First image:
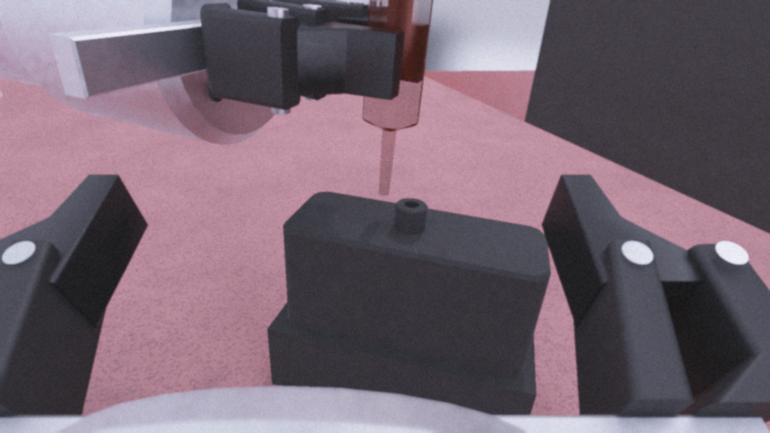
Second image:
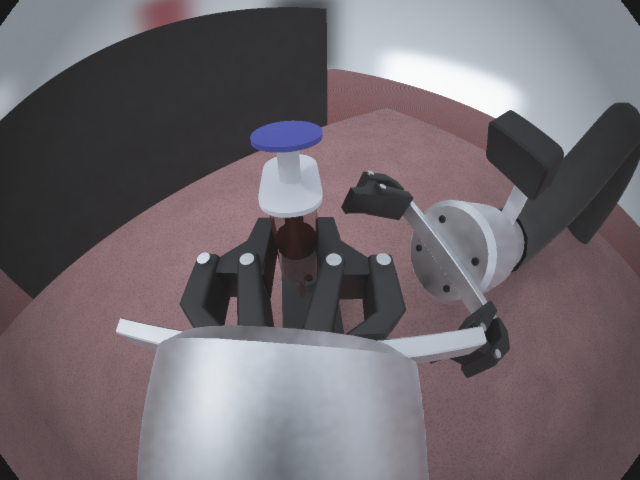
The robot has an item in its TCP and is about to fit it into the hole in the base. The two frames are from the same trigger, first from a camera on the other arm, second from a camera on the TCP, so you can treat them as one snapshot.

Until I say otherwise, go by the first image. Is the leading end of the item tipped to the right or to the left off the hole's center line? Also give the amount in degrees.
Left, 1°
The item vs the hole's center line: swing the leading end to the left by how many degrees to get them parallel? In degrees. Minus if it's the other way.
-1
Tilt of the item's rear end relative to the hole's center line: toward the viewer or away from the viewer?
Toward
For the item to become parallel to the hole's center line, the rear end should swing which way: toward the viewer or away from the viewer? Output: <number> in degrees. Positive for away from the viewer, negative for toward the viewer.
2
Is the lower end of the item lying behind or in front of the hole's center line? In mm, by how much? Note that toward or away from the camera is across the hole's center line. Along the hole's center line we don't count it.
Behind, 5.9 mm
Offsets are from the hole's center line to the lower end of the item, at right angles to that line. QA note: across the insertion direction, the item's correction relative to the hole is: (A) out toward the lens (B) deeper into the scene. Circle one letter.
A
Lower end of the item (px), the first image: (383, 193)
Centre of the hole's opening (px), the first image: (411, 204)
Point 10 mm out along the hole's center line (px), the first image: (414, 173)
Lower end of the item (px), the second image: (302, 294)
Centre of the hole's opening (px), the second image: (308, 277)
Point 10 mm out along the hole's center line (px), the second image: (307, 267)
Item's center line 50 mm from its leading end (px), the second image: (294, 222)
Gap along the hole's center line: 0.2 mm
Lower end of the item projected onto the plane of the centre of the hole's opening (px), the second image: (302, 294)
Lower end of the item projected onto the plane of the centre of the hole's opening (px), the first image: (383, 193)
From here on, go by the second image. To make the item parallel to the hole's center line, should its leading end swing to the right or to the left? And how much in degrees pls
Right, 1°
